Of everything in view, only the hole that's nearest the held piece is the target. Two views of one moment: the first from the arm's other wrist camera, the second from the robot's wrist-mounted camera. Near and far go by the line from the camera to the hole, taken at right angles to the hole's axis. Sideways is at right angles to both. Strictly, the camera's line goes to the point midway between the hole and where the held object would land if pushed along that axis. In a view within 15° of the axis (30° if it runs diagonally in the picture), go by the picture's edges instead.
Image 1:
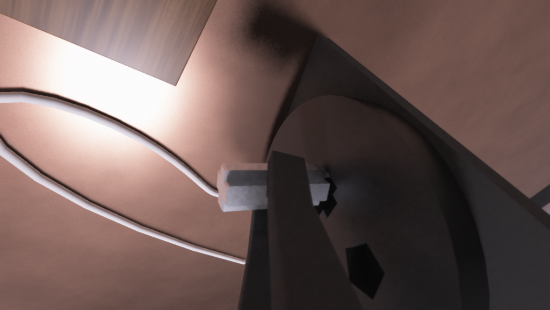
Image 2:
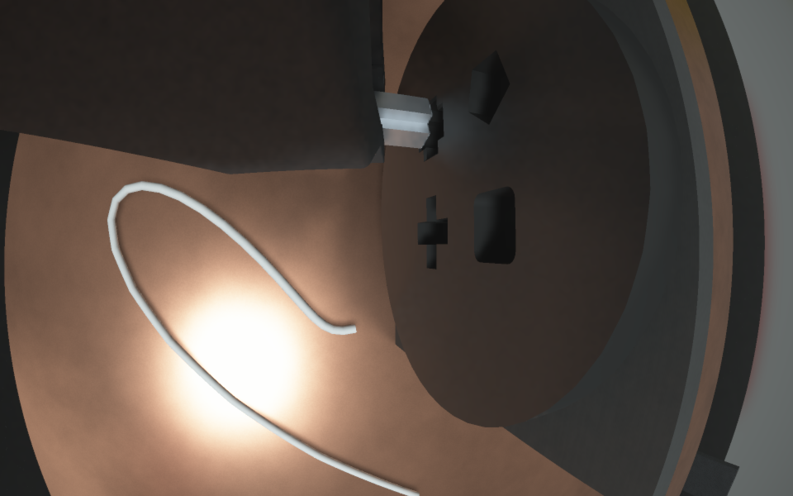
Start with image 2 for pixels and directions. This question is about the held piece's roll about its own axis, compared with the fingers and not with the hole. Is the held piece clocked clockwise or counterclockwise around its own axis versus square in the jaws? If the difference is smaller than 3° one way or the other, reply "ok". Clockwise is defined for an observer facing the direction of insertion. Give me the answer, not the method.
Counterclockwise

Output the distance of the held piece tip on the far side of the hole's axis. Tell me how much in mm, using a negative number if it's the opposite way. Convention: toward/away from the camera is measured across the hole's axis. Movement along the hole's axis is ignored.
4.1

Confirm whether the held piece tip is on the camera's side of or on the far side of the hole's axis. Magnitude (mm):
Far side, 4.1 mm

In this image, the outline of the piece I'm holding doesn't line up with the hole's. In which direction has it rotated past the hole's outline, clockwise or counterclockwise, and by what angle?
Counterclockwise, 24°.

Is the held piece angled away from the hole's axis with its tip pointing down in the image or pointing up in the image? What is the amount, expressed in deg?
0°

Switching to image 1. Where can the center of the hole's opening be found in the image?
(321, 193)

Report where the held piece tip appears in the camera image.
(318, 184)

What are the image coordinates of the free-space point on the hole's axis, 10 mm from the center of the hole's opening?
(303, 194)

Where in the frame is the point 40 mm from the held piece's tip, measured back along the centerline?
(236, 186)

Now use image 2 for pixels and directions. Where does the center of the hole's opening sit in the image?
(429, 129)

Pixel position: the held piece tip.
(422, 123)

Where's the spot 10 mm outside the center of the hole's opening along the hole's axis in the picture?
(403, 125)

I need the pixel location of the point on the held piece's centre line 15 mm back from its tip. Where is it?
(383, 118)

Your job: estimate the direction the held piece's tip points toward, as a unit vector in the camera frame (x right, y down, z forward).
[0.95, 0.00, 0.32]

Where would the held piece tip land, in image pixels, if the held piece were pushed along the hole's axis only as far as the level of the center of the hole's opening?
(426, 123)

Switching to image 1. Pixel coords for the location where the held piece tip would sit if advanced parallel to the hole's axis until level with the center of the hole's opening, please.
(321, 184)
